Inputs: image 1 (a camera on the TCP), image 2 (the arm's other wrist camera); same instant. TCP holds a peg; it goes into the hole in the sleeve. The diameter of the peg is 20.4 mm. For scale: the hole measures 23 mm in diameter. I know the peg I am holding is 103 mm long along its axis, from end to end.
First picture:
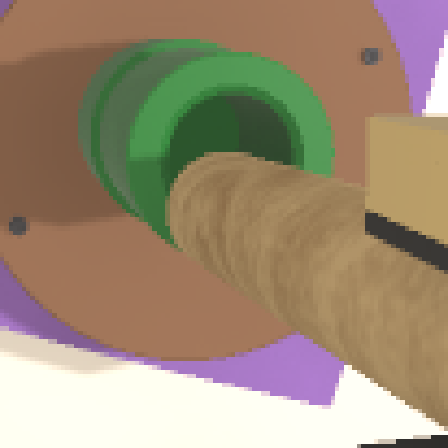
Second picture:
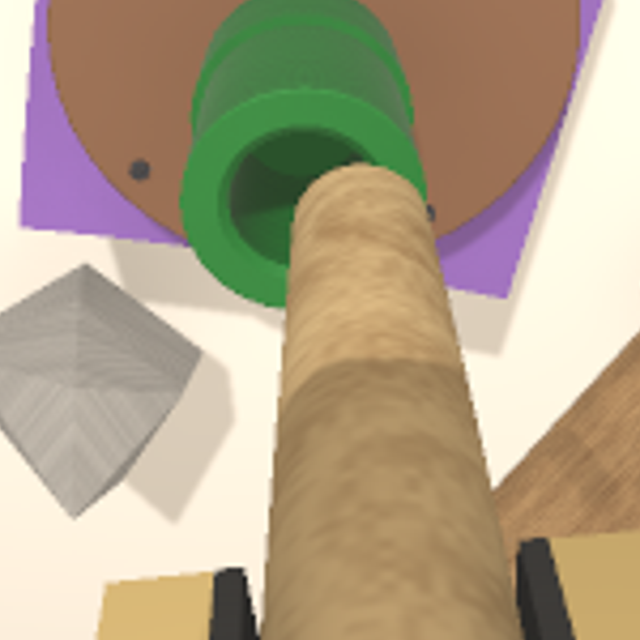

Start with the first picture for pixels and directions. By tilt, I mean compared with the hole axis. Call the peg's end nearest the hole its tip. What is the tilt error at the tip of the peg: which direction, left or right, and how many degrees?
Left, 4°

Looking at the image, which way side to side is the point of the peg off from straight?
Left

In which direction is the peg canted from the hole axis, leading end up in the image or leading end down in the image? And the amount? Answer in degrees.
1° down

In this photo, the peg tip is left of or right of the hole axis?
Left

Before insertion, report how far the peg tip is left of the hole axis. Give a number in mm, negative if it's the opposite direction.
2.7

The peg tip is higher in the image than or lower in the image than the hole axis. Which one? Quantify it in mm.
8.3 mm lower

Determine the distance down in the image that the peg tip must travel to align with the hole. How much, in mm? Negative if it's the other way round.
-8.3
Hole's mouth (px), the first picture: (233, 158)
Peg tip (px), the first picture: (224, 209)
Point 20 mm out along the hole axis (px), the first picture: (261, 172)
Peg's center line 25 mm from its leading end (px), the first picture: (271, 231)
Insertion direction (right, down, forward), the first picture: [-0.16, 0.00, 0.99]
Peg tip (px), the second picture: (361, 228)
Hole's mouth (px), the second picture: (303, 205)
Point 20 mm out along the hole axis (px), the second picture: (304, 260)
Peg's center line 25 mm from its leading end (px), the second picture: (366, 294)
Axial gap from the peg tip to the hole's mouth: 5.2 mm
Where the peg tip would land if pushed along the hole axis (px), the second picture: (359, 215)
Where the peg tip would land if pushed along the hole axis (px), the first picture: (218, 205)

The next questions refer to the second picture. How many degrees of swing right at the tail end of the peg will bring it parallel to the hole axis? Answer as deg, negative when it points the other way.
1
